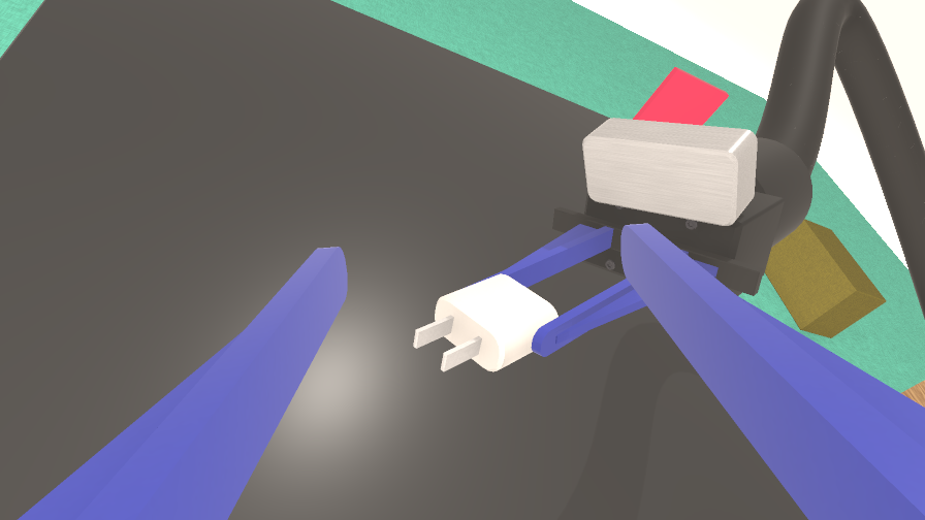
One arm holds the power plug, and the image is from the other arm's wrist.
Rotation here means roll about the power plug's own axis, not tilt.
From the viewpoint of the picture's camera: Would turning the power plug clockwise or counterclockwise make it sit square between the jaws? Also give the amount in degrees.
9 degrees counterclockwise
